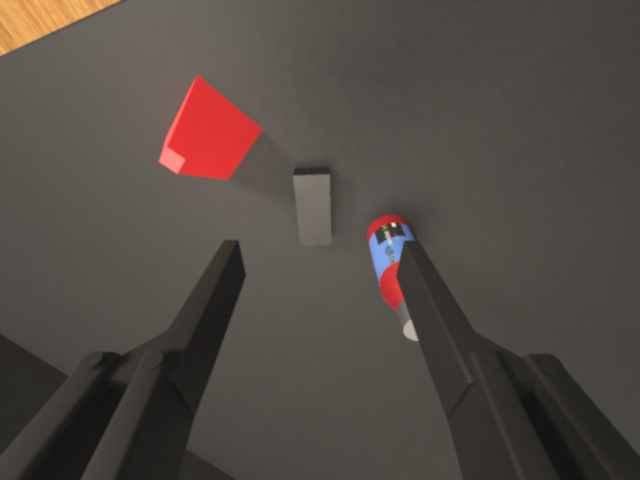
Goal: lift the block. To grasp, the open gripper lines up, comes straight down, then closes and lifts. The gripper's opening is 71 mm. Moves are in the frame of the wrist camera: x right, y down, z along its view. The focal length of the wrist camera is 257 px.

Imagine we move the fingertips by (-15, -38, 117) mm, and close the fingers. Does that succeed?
Yes.
